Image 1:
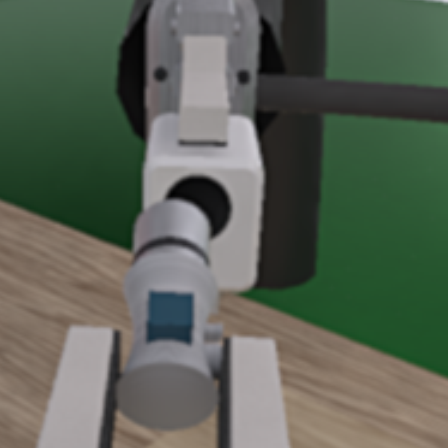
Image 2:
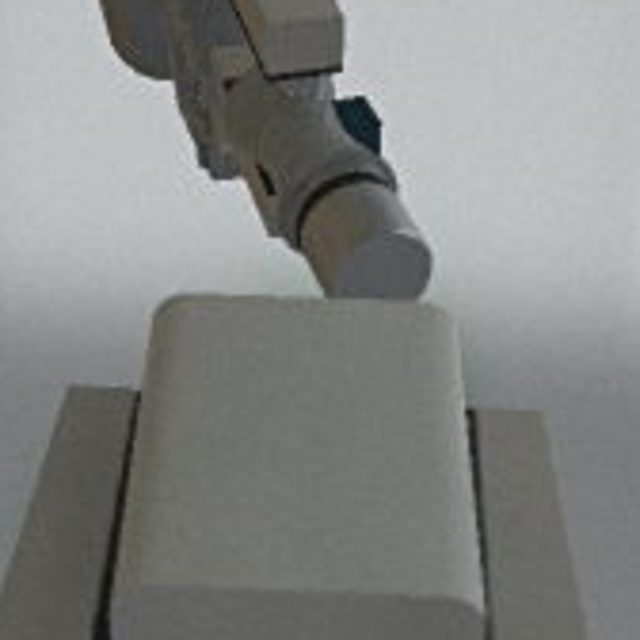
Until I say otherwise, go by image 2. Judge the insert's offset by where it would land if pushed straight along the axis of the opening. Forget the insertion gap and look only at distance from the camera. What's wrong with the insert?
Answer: Too far from the camera.
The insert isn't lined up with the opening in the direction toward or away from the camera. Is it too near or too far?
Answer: Too far
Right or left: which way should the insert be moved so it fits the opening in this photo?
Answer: left
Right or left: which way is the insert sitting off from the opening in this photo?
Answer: right
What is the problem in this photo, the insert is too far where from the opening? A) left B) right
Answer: B
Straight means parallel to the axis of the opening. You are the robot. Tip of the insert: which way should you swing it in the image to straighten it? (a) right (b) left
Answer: b
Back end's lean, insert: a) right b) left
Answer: b
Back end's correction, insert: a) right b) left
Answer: a
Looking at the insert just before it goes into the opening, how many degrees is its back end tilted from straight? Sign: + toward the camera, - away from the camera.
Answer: +2.4°
